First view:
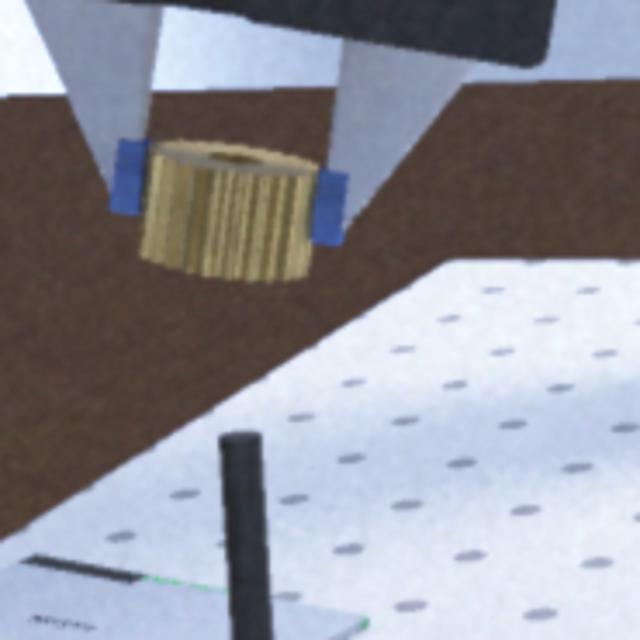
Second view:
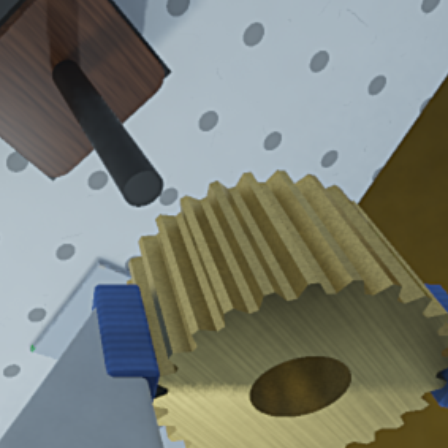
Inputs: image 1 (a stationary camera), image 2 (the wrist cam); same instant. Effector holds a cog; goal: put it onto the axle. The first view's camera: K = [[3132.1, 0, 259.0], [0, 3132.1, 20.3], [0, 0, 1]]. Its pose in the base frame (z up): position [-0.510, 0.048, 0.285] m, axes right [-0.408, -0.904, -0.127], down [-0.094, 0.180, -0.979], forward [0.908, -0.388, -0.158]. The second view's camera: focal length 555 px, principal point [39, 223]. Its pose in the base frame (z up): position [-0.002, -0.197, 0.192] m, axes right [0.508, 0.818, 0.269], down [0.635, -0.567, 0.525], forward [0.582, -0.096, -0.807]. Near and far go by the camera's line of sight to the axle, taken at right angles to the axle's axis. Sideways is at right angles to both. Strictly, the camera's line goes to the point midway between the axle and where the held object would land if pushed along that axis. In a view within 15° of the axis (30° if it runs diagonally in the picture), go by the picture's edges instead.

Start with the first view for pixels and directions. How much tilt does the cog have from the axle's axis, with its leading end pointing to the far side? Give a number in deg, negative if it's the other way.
1

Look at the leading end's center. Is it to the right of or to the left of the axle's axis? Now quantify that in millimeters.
2 mm left

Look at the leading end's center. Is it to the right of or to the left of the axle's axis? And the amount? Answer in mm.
2 mm left

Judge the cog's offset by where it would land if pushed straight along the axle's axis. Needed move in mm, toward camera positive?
-10 mm
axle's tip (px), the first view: [240, 435]
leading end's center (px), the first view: [221, 260]
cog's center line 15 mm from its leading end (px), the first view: [231, 188]
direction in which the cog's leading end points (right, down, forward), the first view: [-0.13, 0.98, 0.12]
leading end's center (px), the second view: [244, 270]
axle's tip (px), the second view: [143, 189]
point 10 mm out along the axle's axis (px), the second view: [161, 215]
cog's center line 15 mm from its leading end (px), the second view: [280, 348]
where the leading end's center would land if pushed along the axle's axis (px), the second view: [149, 147]
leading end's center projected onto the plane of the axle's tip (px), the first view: [233, 448]
